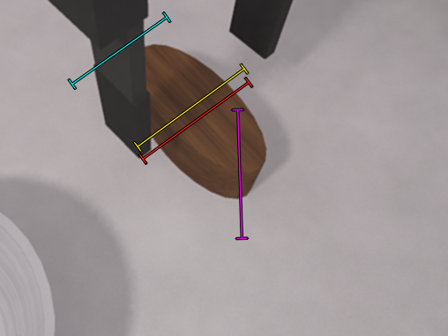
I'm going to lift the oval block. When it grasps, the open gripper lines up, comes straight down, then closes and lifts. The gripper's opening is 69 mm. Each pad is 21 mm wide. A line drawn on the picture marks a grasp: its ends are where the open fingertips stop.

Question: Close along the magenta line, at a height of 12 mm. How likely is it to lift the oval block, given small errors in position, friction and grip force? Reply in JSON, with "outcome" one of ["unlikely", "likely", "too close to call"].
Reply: {"outcome": "unlikely"}
